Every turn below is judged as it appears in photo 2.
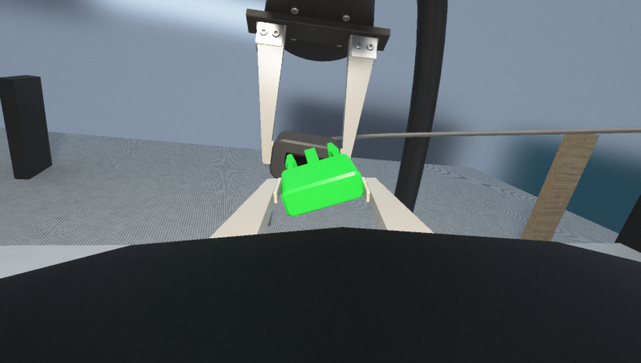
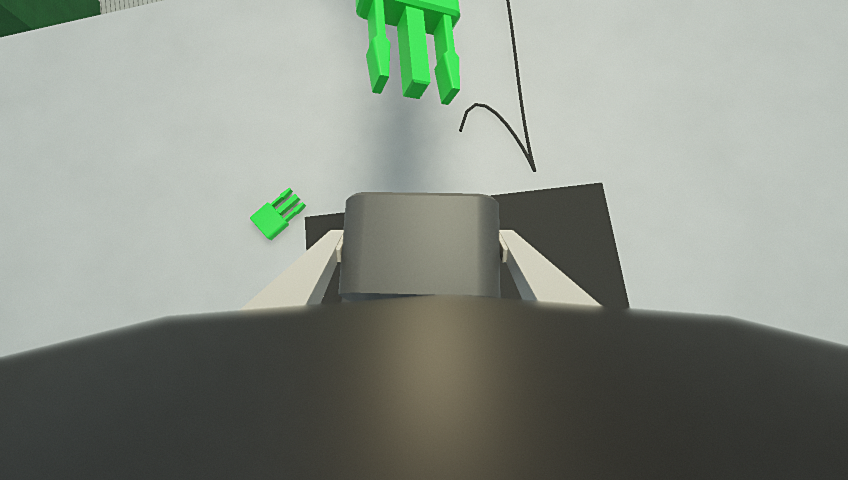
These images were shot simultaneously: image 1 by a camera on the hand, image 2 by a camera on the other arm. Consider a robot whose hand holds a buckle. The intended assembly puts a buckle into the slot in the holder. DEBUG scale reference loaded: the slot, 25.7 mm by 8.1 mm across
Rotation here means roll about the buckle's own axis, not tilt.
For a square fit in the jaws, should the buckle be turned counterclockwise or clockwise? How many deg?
14 deg counterclockwise
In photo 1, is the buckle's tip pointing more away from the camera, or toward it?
away
